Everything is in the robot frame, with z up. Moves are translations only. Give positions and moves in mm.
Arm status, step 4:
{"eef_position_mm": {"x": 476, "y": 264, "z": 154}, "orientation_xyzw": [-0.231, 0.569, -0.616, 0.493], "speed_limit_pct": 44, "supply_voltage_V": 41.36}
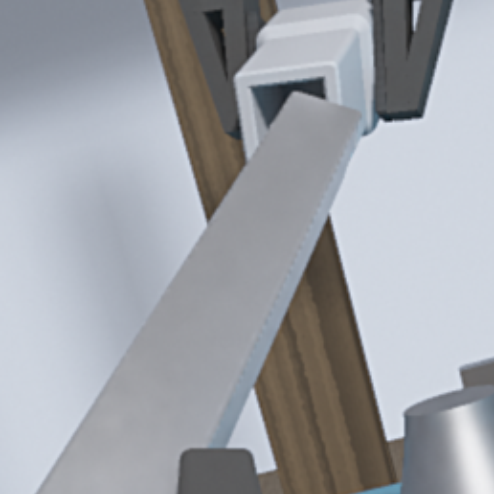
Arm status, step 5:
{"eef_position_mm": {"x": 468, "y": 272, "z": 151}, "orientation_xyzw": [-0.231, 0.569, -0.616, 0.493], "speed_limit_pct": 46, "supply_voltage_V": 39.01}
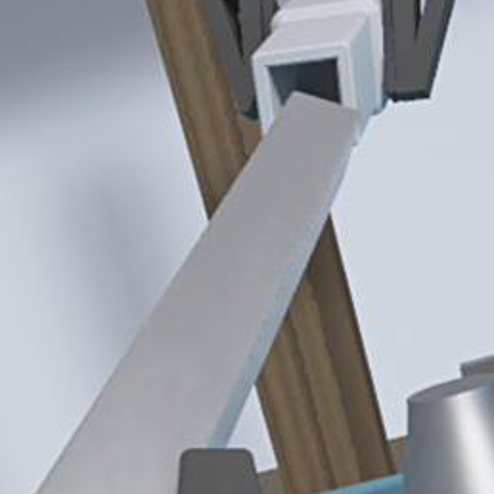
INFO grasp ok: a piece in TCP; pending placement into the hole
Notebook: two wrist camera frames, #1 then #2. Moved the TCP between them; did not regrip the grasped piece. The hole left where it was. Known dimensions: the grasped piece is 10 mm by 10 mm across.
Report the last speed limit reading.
46%

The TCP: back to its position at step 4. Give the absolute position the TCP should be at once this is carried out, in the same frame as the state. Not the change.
{"x": 476, "y": 264, "z": 154}
